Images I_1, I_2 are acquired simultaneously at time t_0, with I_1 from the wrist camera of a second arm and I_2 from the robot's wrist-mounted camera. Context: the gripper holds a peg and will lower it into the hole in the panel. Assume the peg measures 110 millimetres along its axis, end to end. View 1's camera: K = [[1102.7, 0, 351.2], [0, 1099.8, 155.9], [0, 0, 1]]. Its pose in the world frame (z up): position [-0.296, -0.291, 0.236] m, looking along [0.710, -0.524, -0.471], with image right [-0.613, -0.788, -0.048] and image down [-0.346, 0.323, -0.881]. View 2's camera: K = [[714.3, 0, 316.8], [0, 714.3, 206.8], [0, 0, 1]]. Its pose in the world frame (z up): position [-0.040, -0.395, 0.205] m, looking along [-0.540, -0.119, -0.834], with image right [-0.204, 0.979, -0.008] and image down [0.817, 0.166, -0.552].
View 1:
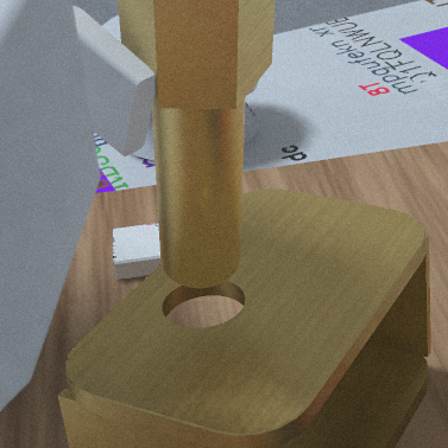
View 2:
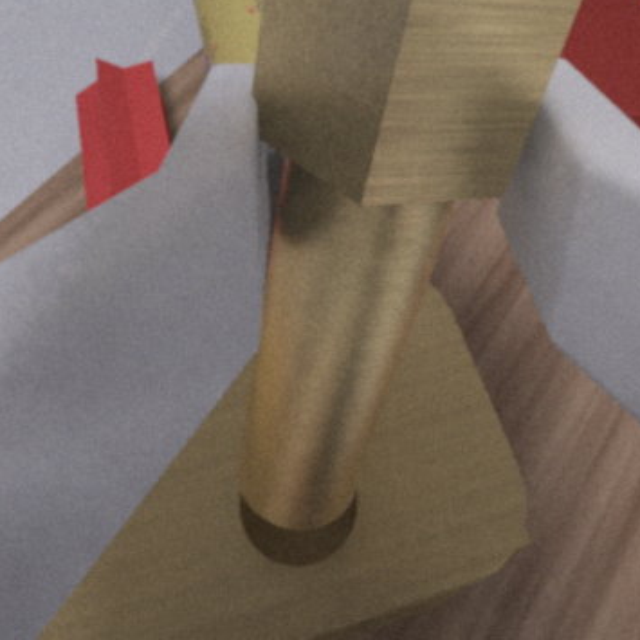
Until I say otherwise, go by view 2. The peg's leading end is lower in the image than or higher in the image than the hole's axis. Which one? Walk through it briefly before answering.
Leading end at (297, 471), hole at (298, 500)
Gap along the axis ≈ 16.4 mm
Pushed straight in, it lands at (299, 491)
Its miss has a component of 9.1 px up in the image
Scale that way ≈ 5.41 px/mm
Offset = 9.1 / 5.41 = 1.7 mm
=> Higher
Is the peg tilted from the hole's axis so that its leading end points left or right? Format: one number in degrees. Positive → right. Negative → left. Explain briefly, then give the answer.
Leading end at (297, 471)
50 mm back along its center line: (349, 262)
If it were straight, that would be at (283, 368)
The difference has a component of 65.7 px right
At about 7.89 px/mm, that's 65.7 / 7.89 = 8.3 mm
Its upper end leans asin(8.3 / 50) = 10° that way, so its leading end points left
=> -10
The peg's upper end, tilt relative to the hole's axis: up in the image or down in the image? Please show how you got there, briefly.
Leading end at (297, 471)
50 mm back along its center line: (349, 262)
If it were straight, that would be at (283, 368)
The difference has a component of 116.3 px up in the image
At about 7.21 px/mm, that's 116.3 / 7.21 = 16.1 mm
Its upper end leans asin(16.1 / 50) = 19° that way, so its leading end points down in the image
=> Up
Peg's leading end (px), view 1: (200, 255)
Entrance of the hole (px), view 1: (203, 302)
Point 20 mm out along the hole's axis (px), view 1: (195, 242)
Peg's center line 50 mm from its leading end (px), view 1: (198, 129)
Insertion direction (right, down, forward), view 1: [0.05, 0.88, 0.47]
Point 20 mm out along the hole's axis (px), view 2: (294, 476)
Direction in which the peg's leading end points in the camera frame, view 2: [-0.16, 0.78, 0.60]
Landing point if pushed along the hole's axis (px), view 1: (207, 305)
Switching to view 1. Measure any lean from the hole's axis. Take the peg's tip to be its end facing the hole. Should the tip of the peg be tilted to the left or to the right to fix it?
The tip should be tilted to the right.
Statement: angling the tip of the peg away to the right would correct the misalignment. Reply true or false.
true
